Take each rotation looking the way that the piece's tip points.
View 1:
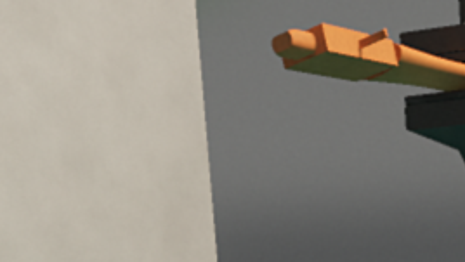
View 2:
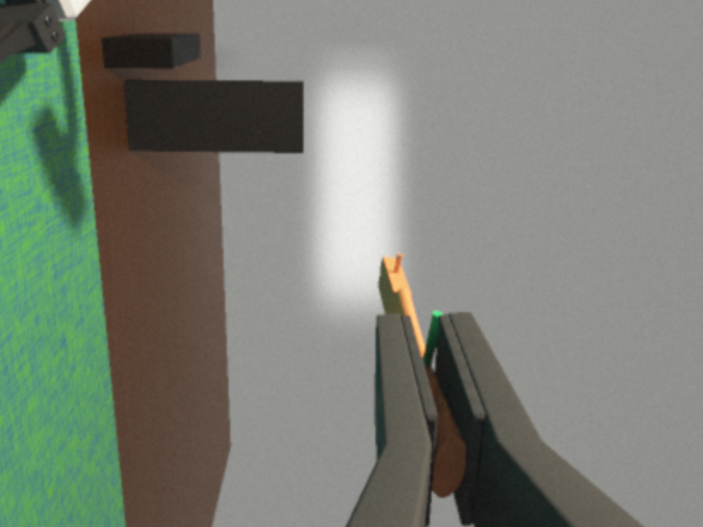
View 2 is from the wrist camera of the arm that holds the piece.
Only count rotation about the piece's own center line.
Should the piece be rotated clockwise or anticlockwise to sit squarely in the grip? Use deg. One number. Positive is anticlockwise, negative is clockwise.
+11
